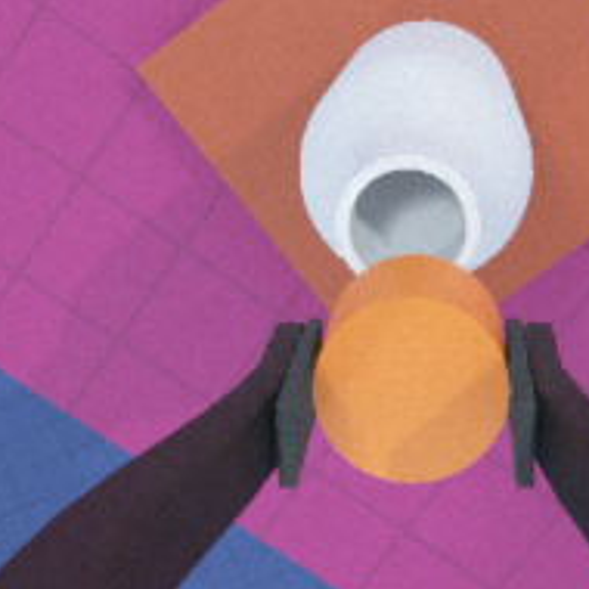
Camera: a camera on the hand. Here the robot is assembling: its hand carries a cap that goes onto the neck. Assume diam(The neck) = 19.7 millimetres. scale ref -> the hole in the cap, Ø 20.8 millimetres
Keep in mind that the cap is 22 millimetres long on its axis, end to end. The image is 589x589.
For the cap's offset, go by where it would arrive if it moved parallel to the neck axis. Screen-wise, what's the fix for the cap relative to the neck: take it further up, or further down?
Take it further up on the screen.

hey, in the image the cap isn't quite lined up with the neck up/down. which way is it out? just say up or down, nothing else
down

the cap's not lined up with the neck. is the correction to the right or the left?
to the left

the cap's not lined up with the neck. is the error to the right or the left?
to the right

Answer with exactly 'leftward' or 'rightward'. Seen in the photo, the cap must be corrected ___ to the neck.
leftward
